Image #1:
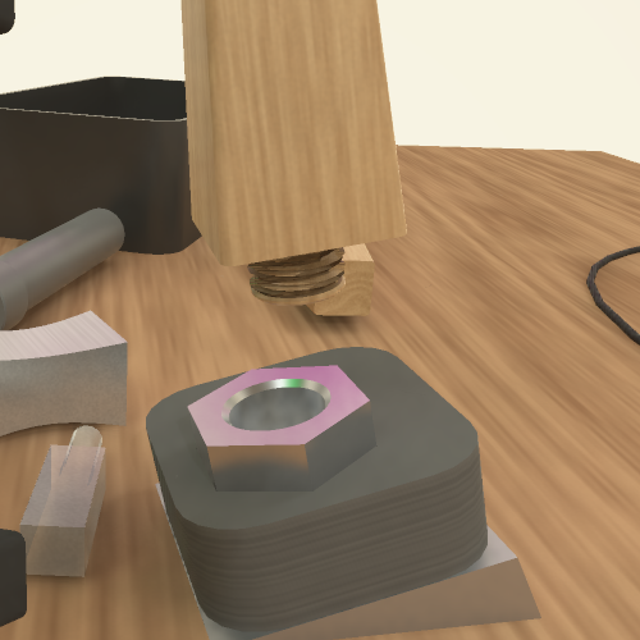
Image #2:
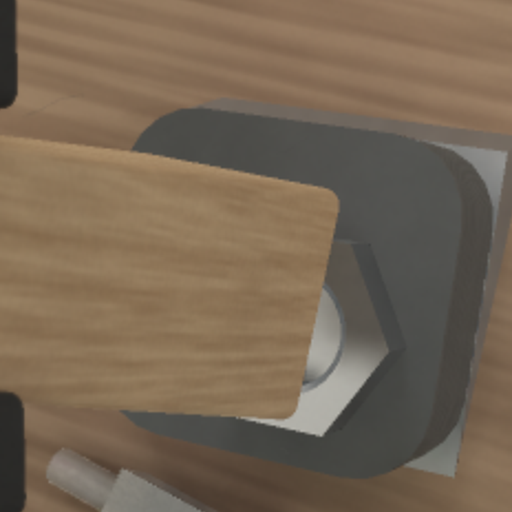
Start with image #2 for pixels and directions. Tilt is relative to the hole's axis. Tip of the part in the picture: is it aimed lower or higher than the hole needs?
lower
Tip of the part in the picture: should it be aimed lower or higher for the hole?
higher
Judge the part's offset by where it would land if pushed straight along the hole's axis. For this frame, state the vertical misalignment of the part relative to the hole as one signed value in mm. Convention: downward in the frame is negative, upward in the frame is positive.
+7 mm
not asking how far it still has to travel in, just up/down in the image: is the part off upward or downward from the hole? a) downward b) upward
b
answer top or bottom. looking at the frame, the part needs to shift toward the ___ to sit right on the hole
bottom
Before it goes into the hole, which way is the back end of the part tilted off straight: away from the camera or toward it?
The back end is tilted 3° toward the camera.
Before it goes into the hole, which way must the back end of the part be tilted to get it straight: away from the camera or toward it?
The back end must be tilted 3° away from the camera.
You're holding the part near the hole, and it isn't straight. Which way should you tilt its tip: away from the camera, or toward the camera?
toward
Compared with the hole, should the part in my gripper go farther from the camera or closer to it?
It should go farther from the camera.
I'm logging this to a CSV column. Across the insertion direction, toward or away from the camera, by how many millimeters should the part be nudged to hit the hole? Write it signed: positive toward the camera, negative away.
-3
